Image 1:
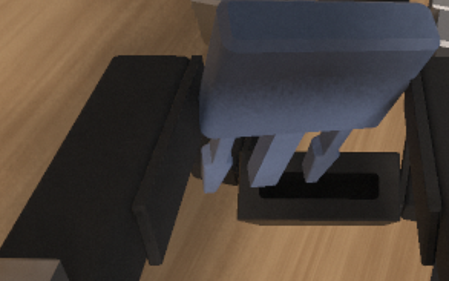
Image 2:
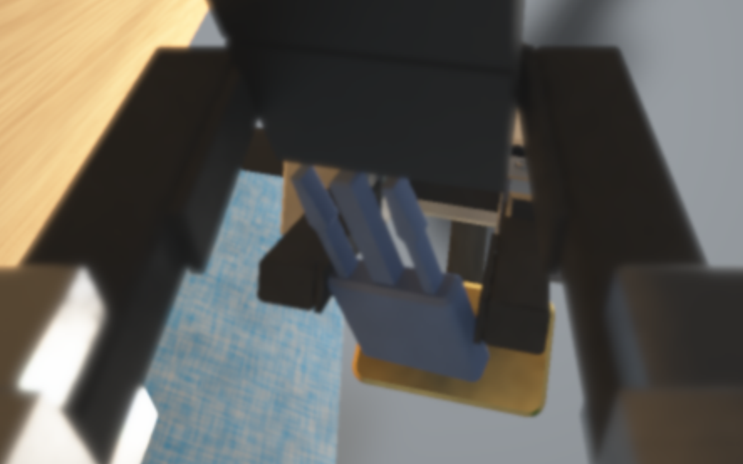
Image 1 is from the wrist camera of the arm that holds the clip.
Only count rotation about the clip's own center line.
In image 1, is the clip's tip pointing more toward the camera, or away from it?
Away
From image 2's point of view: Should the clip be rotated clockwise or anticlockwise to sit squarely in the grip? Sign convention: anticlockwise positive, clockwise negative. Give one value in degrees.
13
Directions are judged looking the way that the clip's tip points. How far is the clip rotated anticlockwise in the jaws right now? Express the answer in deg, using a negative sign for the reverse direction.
13
